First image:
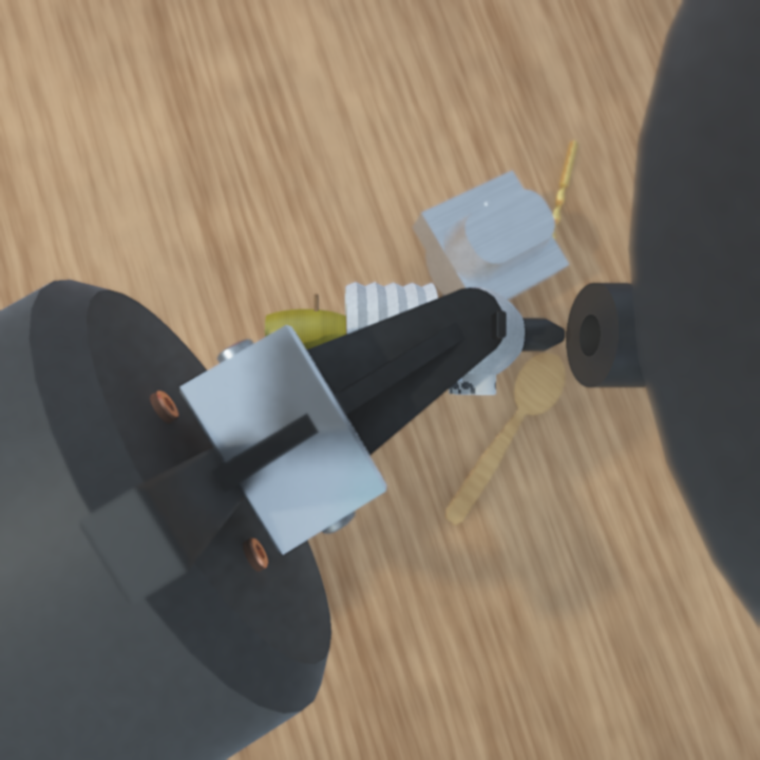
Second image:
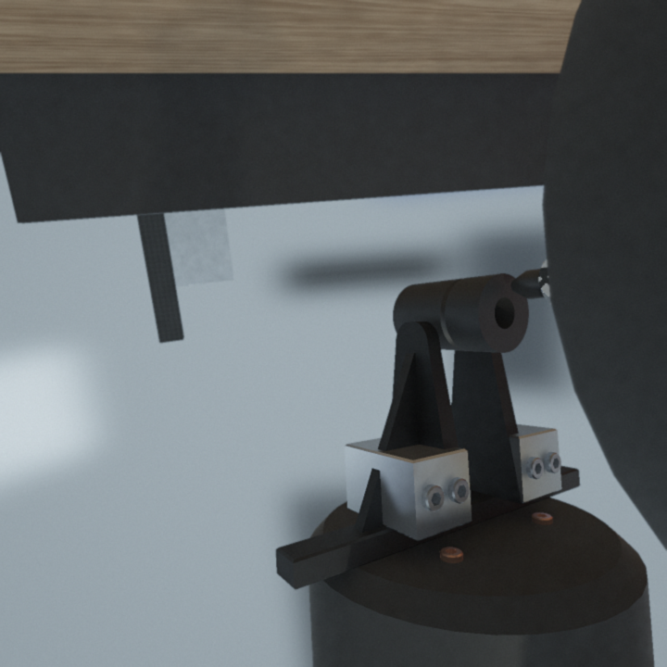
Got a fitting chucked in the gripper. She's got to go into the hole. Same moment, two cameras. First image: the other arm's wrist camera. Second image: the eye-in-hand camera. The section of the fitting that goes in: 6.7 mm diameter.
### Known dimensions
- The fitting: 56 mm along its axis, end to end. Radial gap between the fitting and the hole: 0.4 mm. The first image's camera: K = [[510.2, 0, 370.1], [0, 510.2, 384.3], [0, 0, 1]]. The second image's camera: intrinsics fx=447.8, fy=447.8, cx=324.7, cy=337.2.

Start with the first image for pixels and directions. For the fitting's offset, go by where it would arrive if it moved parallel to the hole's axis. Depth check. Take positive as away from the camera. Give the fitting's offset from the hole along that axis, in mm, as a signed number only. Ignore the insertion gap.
+6

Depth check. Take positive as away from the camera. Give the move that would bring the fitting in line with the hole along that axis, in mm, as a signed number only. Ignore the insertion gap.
-6

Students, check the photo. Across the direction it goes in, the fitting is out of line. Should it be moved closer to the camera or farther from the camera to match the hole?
Closer
